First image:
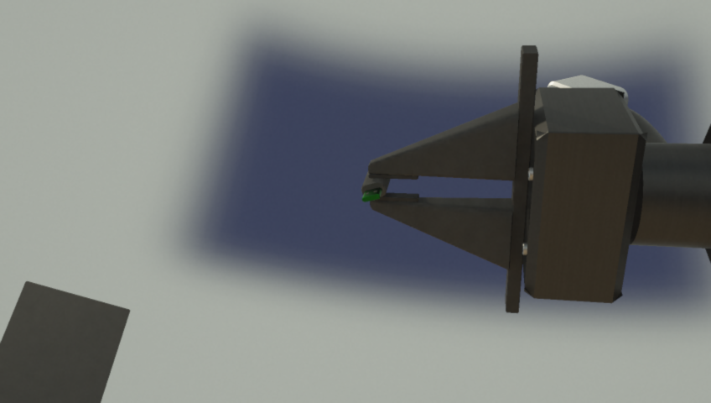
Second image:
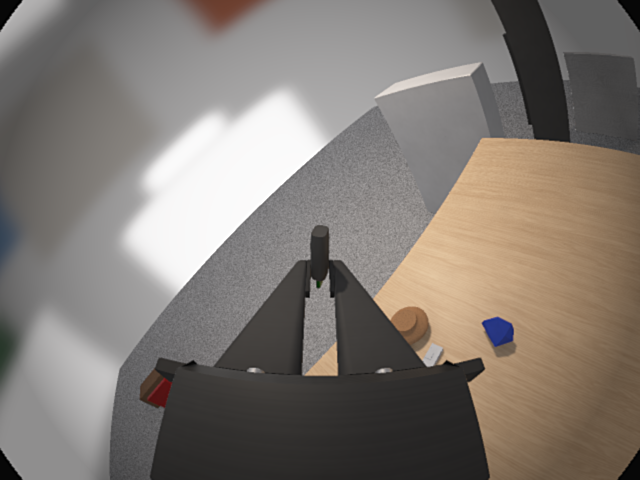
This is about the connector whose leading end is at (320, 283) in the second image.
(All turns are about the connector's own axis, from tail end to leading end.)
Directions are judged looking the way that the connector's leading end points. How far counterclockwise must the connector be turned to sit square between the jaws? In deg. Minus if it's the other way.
+16
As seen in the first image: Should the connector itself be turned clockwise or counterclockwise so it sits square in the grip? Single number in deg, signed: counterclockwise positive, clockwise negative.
-16
